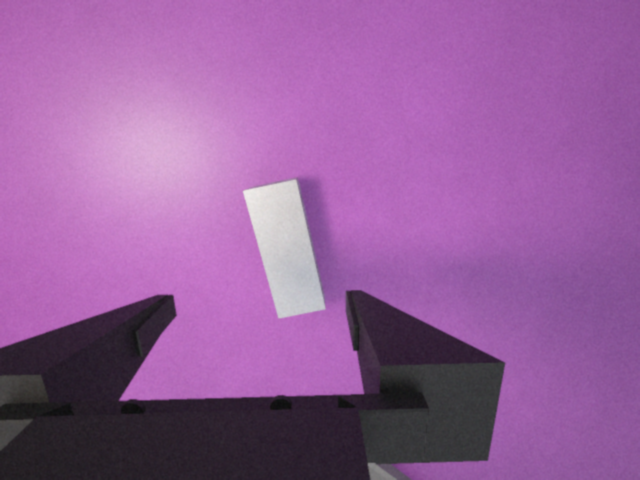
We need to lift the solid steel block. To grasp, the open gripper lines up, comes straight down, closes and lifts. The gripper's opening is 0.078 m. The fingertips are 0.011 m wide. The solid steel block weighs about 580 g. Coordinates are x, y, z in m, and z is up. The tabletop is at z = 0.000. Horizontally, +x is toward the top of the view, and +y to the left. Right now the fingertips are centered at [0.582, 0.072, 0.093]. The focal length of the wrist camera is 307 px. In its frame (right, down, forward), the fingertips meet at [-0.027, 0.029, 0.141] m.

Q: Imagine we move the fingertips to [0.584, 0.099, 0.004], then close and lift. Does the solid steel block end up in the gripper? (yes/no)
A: no

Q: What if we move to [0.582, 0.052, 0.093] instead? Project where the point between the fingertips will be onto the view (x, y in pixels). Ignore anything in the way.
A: [305, 302]

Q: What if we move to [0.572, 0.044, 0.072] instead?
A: [321, 299]
